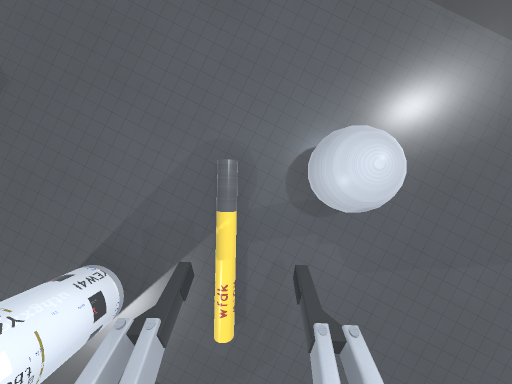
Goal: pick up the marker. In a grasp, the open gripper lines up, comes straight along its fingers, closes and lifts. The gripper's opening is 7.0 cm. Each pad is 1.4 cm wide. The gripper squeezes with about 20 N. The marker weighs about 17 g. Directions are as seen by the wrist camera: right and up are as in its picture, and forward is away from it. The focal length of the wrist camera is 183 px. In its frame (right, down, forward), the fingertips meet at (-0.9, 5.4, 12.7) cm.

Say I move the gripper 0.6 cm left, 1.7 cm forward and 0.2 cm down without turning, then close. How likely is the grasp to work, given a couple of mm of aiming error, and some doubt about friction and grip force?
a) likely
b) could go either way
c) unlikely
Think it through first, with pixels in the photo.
Open fingertips: (192, 262) and (281, 264)
Their height above the table: 1.1 cm
Way in: clear.
The fingers overlap it by 1.0 cm from their tips.
Width at the pads: 1.6 cm
Once gripped, the pads press on it about 10° from head-on.
Weight: about 17 g
Center of mass: (225, 247)
The pads can hold that.
Answer: a
